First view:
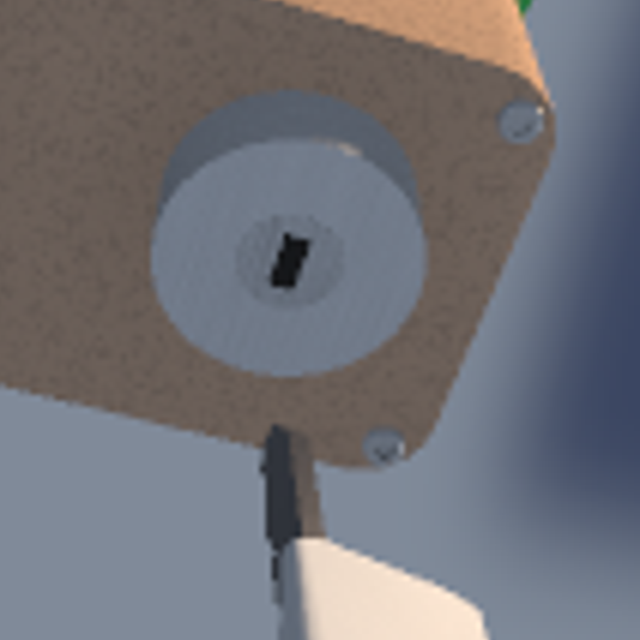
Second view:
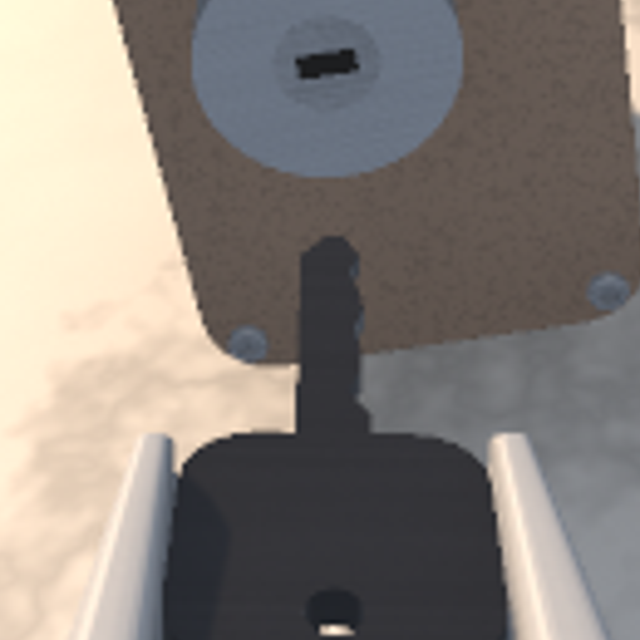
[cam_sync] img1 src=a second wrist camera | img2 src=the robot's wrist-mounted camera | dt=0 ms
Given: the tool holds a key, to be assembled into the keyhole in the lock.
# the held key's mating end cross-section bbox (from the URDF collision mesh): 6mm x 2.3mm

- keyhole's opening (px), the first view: (289,262)
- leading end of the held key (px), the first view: (280,435)
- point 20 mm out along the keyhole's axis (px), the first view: (289,363)
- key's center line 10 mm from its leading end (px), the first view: (289,505)
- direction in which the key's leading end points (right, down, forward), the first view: [-0.14, -0.47, 0.87]
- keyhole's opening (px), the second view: (327,64)
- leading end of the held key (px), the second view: (333,247)
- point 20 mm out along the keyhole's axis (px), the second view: (330,164)
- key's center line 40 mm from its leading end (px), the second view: (334,551)
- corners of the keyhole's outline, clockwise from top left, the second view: (294,57), (354,47), (359,70), (299,80)
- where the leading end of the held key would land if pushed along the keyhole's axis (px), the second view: (327,71)
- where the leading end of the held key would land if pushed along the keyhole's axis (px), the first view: (281,259)
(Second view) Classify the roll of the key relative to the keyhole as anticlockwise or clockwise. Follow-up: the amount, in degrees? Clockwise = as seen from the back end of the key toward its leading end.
clockwise, 11 deg
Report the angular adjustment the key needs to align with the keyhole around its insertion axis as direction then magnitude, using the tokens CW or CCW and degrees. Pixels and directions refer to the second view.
CCW 11
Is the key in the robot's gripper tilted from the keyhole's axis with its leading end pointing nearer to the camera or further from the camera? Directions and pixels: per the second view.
further
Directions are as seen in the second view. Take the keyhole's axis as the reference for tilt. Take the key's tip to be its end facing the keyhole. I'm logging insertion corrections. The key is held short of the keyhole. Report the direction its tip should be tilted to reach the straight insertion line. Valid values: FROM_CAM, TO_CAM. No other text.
TO_CAM
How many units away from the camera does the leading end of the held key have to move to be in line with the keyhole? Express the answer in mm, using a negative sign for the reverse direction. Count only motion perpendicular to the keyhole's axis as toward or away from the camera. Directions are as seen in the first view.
0.4
